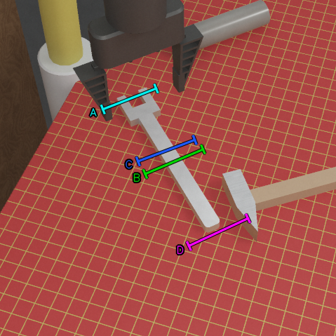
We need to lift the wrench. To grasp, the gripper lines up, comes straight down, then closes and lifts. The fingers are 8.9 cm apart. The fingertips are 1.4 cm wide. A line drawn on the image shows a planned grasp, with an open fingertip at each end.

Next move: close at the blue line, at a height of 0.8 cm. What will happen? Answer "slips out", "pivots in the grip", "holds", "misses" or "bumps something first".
holds
